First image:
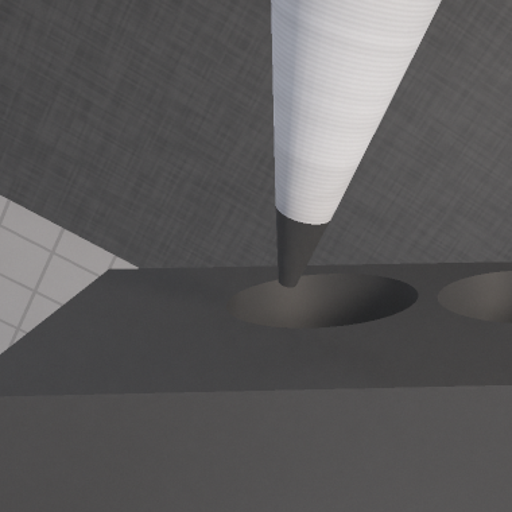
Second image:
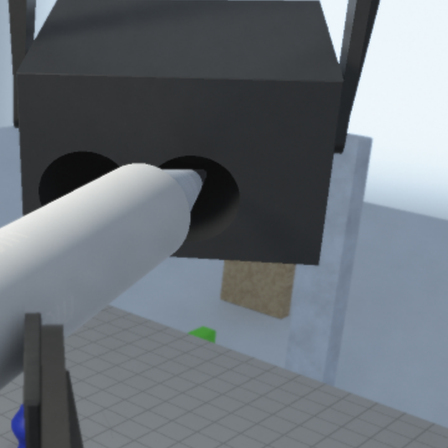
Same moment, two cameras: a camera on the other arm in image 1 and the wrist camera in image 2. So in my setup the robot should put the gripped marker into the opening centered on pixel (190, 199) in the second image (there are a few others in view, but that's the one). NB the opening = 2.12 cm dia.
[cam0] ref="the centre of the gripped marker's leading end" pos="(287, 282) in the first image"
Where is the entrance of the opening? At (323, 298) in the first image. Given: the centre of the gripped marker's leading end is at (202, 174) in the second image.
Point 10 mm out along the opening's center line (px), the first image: (316, 210)
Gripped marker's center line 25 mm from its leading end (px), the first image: (340, 47)
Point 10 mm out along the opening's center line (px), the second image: (189, 221)
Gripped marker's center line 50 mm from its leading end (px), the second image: (104, 237)
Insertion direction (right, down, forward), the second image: [0.18, -0.50, 0.85]
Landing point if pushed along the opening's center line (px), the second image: (203, 165)
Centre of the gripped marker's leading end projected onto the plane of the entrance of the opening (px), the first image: (291, 321)
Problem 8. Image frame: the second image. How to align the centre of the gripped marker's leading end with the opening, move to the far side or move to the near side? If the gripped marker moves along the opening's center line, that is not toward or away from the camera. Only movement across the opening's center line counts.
Far side
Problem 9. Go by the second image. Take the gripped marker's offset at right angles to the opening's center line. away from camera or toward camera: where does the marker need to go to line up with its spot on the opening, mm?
away from camera, 8.3 mm
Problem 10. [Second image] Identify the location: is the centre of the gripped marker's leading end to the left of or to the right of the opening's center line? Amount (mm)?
Right, 2.2 mm
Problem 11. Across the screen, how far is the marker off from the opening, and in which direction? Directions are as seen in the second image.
2.2 mm to the right
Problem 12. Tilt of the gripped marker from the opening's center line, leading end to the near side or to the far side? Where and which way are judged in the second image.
Far side
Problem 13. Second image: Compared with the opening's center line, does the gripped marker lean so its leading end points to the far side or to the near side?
Far side
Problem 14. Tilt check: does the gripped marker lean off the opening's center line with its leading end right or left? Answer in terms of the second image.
Right
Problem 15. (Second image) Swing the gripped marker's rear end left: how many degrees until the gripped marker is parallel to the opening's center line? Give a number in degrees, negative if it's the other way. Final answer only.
-18
